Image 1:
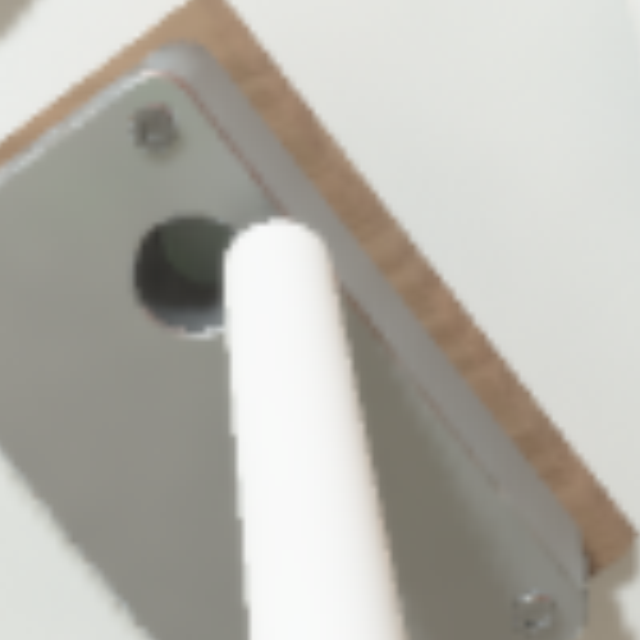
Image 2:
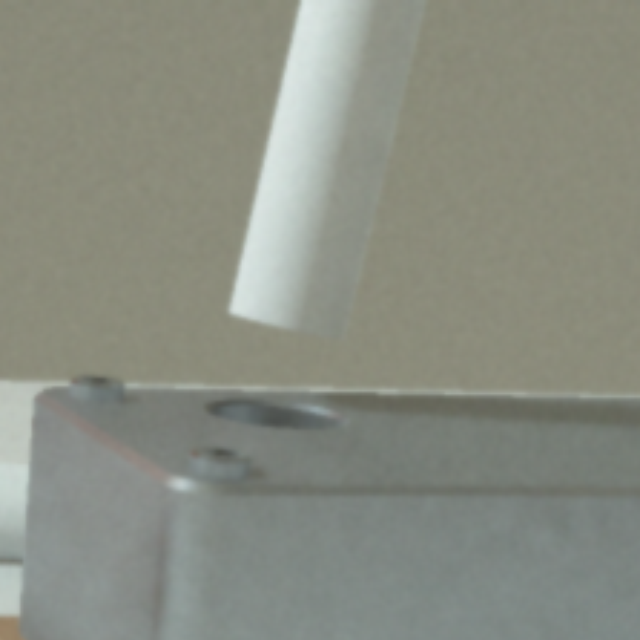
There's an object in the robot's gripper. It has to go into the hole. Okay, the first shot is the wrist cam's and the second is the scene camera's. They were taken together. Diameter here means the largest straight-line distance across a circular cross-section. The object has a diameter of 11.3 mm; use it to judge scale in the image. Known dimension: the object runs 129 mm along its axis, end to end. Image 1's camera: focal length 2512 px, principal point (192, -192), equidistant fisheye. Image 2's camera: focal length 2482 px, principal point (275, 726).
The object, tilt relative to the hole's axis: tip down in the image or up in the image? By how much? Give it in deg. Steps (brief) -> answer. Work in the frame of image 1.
Tip at (277, 273)
50 mm back along its center line: (305, 472)
If it were straight, that would be at (227, 409)
The difference has a component of 62.7 px down in the image
At about 11.28 px/mm, that's 62.7 / 11.28 = 5.6 mm
Its back end leans asin(5.6 / 50) = 6° that way, so its tip points up in the image
Answer: Up, 6°
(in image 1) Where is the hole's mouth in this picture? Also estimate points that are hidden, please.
(192, 275)
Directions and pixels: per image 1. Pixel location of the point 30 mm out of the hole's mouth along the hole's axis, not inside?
(155, 348)
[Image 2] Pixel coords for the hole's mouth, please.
(276, 413)
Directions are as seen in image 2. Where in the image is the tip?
(287, 325)
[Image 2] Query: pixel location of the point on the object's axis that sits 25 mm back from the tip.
(349, 60)
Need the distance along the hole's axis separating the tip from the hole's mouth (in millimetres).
6.7 mm
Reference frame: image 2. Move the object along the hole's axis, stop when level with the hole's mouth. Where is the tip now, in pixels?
(280, 395)
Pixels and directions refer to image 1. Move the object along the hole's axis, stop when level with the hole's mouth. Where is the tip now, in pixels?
(283, 258)
